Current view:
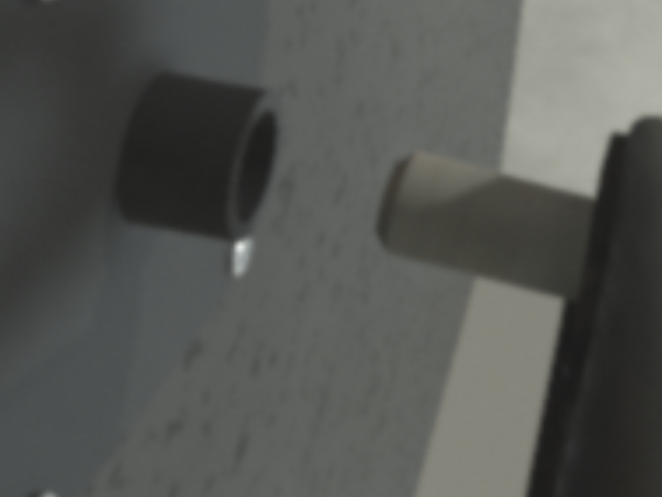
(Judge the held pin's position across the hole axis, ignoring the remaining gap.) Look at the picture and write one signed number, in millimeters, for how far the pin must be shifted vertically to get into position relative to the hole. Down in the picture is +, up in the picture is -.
-0.7 mm
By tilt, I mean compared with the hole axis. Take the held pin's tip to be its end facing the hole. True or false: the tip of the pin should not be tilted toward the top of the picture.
True
